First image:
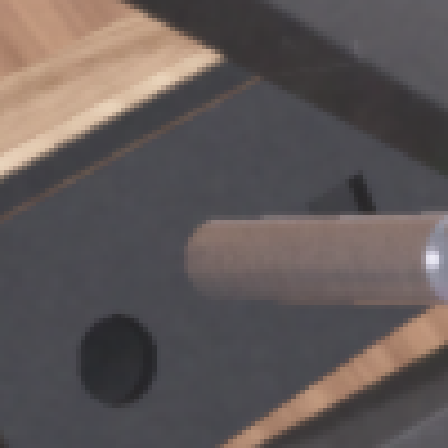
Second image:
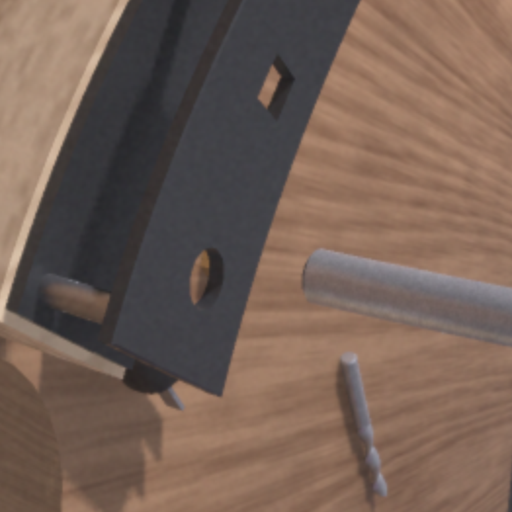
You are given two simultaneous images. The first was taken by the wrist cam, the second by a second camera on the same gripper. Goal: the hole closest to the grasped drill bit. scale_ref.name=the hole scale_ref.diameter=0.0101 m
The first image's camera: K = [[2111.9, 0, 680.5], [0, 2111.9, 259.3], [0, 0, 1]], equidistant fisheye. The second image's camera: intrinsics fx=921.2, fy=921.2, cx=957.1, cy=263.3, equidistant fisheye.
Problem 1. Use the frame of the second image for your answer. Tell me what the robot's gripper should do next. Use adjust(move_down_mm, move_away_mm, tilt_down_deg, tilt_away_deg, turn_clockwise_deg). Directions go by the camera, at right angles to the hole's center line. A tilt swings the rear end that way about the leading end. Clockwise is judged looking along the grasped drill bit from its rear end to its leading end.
adjust(4.2, 10.8, 0, 0, 0)
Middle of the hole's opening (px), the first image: (118, 360)
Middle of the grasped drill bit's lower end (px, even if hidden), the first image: (215, 259)
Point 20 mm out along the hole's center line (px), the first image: (213, 368)
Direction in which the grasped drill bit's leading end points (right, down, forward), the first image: [-0.70, 0.00, 0.71]
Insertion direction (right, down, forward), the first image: [-0.70, 0.00, 0.71]
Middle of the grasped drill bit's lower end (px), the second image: (312, 275)
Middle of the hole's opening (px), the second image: (207, 279)
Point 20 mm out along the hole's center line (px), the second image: (305, 302)
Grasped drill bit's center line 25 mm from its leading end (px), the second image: (466, 308)
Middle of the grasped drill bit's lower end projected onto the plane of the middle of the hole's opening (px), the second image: (177, 243)
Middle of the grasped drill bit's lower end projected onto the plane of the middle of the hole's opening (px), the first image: (89, 259)
